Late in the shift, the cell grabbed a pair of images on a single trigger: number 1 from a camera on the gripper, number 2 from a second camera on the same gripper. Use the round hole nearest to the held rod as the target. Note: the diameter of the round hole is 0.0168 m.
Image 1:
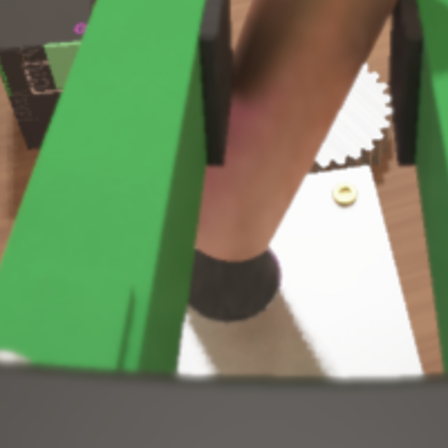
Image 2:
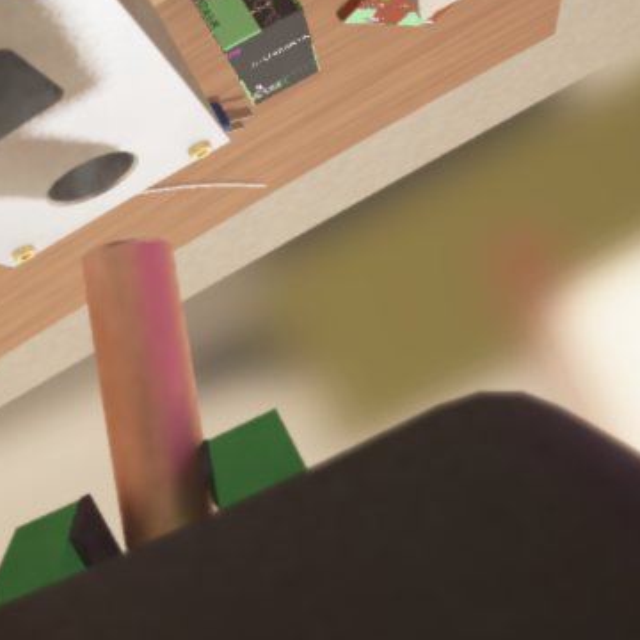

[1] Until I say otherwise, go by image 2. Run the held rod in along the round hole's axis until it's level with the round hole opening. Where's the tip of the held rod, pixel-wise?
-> (95, 186)
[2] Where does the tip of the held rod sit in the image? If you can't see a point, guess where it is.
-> (126, 248)
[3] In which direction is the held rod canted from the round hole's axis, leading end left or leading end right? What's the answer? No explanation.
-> right
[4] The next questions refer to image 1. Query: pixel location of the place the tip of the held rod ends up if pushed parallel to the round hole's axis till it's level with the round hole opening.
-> (232, 257)
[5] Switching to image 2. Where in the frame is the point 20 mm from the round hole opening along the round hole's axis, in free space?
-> (140, 278)
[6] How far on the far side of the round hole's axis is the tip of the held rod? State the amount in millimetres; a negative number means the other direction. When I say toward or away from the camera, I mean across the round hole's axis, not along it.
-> 4
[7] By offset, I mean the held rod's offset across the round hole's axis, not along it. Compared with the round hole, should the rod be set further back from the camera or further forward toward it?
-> Further forward
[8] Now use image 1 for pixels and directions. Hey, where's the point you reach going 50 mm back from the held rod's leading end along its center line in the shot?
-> (313, 20)
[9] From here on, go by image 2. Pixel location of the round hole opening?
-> (92, 179)
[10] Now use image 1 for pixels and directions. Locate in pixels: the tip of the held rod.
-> (226, 219)
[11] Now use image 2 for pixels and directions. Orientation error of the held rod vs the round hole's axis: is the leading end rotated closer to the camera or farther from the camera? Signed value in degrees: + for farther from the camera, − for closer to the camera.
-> -2.5
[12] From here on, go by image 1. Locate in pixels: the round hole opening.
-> (229, 276)
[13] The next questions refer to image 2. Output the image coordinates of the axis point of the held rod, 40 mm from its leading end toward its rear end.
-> (161, 473)
